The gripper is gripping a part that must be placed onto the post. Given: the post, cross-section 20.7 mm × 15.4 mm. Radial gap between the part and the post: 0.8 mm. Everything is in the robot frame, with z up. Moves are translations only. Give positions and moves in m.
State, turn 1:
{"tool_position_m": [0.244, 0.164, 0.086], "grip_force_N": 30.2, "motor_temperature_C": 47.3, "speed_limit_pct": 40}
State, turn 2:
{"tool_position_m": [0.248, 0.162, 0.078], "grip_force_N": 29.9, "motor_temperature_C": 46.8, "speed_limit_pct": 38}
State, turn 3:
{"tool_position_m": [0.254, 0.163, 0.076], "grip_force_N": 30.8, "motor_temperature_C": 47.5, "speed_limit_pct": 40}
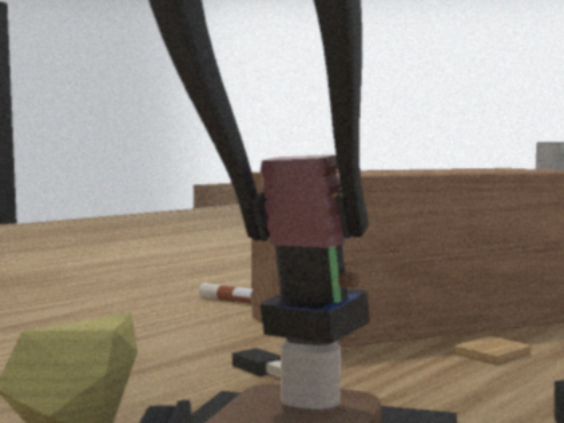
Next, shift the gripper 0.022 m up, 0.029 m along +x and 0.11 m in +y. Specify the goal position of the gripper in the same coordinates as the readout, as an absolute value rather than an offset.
[0.283, 0.273, 0.098]

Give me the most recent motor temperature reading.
47.5 C
